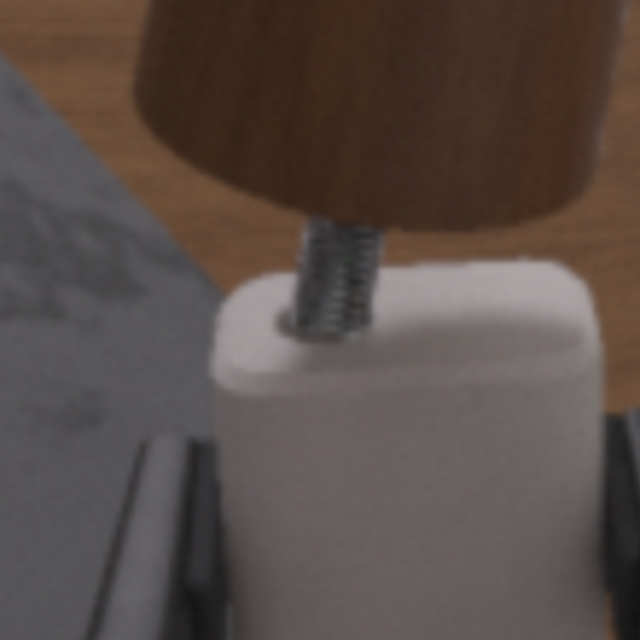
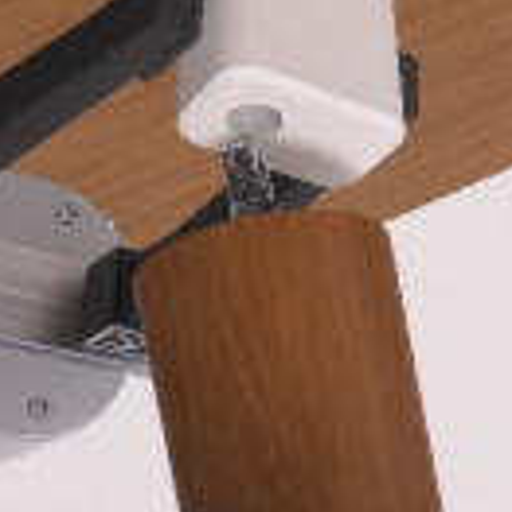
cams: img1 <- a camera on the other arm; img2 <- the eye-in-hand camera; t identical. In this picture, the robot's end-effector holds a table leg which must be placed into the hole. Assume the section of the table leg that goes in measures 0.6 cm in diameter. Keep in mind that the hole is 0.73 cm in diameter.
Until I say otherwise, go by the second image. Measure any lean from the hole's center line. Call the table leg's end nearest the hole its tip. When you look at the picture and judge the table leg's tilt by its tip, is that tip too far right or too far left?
The tip is too far left.
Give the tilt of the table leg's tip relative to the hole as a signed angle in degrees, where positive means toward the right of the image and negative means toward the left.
-9°
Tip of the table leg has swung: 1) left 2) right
1
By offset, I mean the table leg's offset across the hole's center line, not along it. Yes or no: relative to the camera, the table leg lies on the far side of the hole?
Yes
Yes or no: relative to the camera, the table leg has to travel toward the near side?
Yes
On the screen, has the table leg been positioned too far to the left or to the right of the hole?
It has been positioned too far to the left.
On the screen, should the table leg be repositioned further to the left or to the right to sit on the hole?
It should be repositioned further to the right.
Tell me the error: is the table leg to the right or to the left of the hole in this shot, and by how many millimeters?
To the left, 1.7 millimeters
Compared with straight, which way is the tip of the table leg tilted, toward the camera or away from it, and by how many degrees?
Toward the camera, 10°
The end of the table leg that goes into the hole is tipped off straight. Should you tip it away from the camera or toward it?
away
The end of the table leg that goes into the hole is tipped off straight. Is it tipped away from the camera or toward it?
toward
